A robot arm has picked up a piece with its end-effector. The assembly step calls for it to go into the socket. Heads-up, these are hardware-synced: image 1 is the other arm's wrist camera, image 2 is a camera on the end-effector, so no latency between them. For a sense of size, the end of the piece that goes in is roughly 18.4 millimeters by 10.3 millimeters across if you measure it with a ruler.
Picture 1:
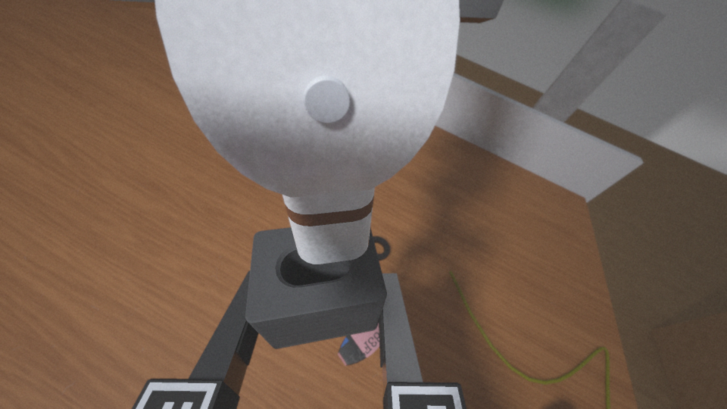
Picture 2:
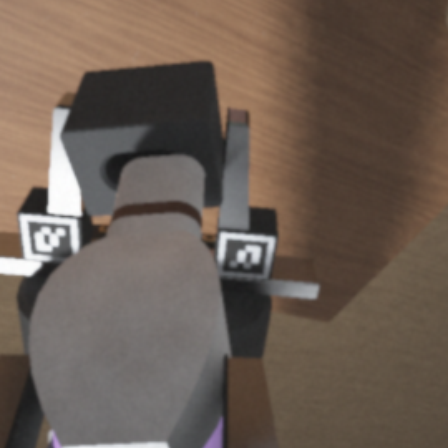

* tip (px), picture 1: (333, 245)
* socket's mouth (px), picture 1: (315, 262)
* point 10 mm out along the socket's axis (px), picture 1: (312, 241)
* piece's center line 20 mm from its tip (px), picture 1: (329, 191)
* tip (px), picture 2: (163, 174)
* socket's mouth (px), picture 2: (144, 172)
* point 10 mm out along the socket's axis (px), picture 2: (139, 200)
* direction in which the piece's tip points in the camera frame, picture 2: [0.00, -0.66, 0.75]
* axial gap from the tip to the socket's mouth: 0.38 cm
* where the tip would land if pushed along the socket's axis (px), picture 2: (165, 163)
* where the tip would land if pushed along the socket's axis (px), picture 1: (334, 253)
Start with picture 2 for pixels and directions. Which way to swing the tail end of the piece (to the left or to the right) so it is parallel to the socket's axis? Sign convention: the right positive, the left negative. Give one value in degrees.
+0.2
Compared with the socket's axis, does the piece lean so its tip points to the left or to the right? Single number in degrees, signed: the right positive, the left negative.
+0.2
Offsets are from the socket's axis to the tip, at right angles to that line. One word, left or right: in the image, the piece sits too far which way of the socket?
right
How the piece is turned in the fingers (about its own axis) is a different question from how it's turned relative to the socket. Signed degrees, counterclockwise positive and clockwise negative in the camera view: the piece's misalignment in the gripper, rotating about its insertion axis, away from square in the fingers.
7.1°
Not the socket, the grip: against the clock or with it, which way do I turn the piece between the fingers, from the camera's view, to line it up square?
with
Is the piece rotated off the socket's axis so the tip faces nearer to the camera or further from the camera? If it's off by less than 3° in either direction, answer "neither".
neither
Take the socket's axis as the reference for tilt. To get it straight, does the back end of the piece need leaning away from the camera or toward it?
Away from the camera
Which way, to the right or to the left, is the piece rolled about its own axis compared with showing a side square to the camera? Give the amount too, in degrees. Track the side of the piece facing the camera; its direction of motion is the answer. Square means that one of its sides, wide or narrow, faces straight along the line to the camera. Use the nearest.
16.4° left
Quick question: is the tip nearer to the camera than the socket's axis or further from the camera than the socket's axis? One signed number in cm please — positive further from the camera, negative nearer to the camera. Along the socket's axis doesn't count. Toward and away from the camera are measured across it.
-0.34
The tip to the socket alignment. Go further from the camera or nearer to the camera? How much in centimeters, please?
0.34 cm further
